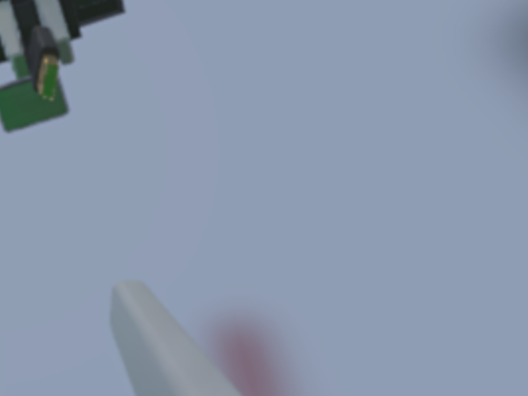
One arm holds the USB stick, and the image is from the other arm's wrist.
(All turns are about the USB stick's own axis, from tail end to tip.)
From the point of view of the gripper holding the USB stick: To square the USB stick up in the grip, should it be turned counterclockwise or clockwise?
clockwise
